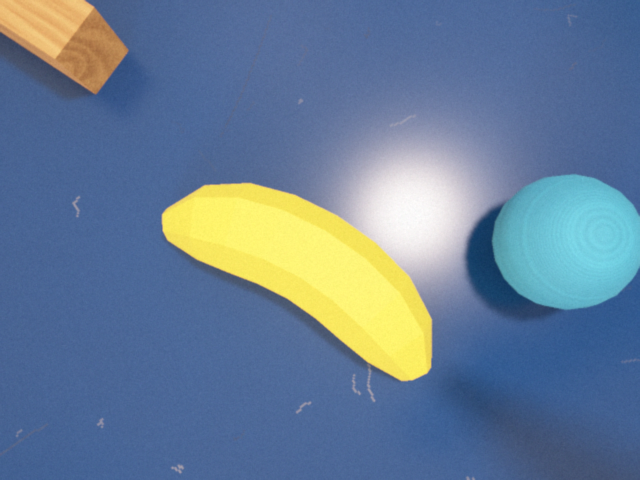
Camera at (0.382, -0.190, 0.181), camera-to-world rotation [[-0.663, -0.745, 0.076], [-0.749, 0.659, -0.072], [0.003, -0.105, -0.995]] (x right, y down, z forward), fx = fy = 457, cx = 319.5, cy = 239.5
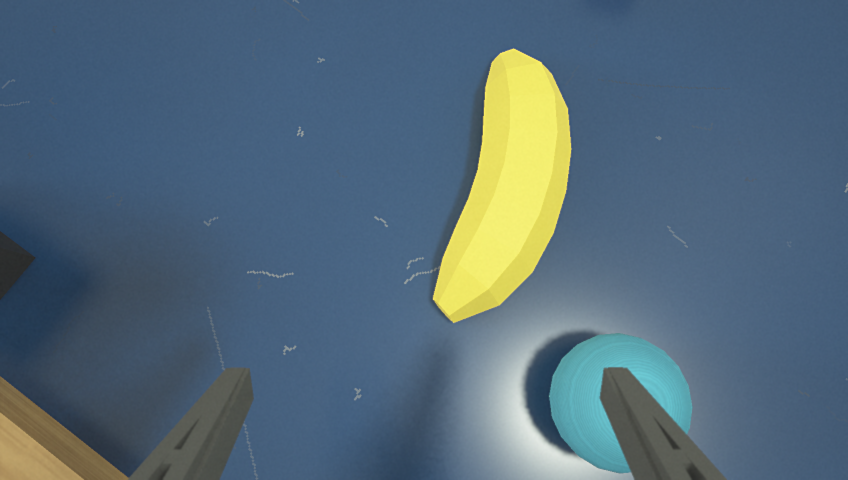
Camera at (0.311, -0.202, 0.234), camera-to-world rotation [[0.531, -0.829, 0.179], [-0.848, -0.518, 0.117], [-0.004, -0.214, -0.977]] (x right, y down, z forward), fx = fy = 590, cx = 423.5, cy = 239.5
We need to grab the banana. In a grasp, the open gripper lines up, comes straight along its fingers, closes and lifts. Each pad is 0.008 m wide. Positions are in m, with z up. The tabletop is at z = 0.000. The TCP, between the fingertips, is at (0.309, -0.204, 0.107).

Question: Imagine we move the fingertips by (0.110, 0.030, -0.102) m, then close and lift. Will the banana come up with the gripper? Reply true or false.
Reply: true
